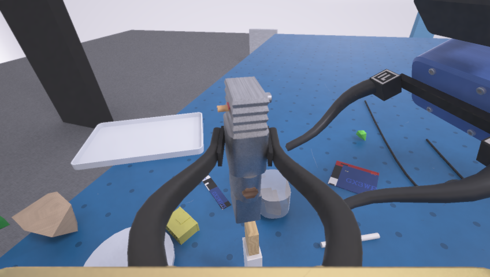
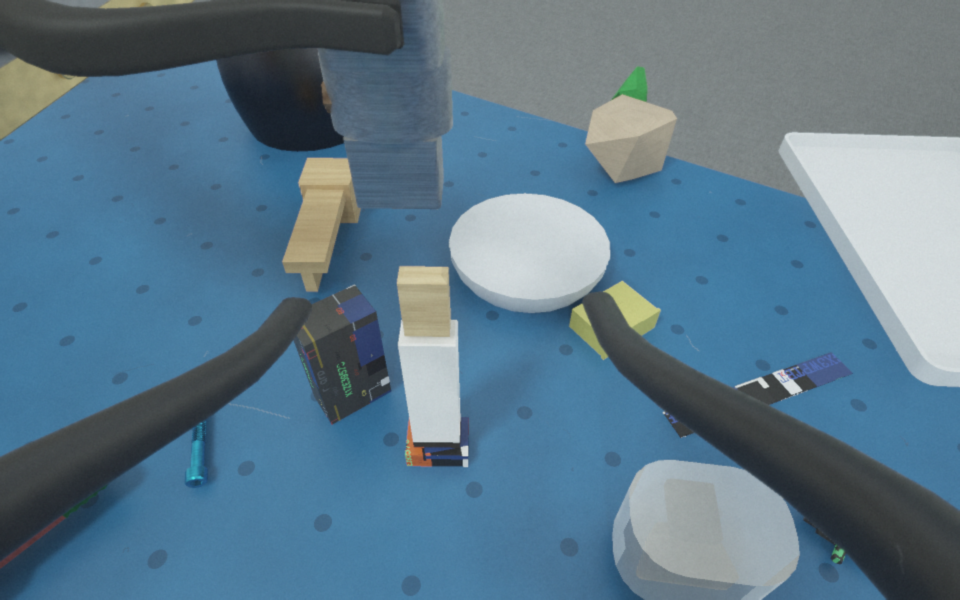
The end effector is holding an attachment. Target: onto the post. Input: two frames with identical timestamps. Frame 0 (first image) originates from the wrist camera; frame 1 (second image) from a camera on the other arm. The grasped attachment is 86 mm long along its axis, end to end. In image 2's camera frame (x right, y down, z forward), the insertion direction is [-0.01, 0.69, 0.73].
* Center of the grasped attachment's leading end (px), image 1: (244, 207)
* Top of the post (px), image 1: (251, 224)
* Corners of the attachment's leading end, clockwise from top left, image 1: (230, 195), (252, 192), (260, 220), (236, 224)
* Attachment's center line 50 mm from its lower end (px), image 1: (244, 147)
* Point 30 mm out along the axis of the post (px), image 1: (250, 198)
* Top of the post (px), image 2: (422, 271)
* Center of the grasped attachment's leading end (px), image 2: (401, 192)
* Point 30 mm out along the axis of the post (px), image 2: (415, 195)
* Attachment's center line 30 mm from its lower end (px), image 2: (390, 98)
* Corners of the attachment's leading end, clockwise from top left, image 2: (364, 175), (444, 176), (440, 210), (356, 208)
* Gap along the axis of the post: 28 mm
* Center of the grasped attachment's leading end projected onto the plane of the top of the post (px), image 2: (409, 261)
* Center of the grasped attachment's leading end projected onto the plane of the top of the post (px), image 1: (246, 231)
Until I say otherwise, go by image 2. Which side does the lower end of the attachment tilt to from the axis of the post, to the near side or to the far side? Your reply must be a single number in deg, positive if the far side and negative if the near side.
2
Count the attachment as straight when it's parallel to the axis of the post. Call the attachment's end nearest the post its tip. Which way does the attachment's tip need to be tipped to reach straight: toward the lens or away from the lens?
Toward the lens, by 2°.
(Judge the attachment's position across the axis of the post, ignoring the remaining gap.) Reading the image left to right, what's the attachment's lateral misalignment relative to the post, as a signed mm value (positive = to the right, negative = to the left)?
-4 mm
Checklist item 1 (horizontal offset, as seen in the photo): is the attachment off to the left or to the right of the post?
Left
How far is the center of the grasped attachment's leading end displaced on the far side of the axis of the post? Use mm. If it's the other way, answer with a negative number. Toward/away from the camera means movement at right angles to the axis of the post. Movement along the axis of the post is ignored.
5
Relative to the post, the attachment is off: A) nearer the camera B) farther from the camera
B
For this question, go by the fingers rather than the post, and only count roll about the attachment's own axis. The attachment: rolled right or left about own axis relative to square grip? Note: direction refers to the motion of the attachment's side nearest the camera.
Right
